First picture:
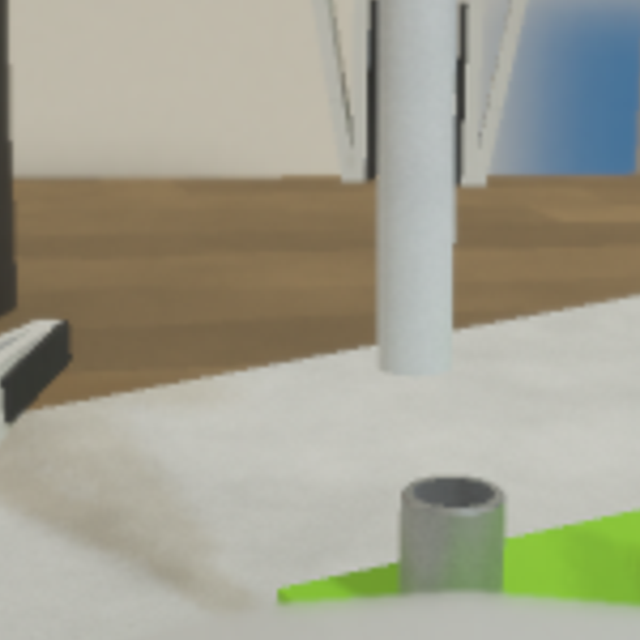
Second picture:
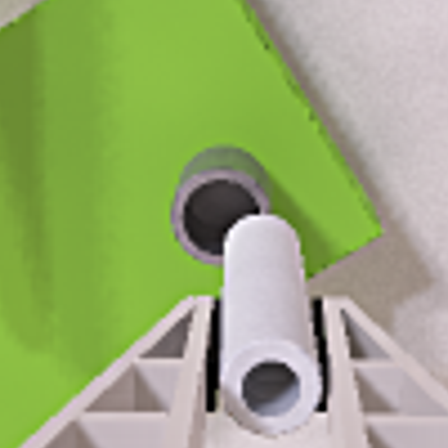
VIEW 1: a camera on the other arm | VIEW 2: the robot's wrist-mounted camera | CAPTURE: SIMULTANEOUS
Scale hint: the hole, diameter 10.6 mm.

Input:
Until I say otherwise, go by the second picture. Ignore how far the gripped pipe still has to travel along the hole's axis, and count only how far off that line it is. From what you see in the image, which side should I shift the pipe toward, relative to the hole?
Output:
The left

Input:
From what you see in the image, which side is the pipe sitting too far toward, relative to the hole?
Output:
The right

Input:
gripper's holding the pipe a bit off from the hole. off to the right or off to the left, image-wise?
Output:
to the right
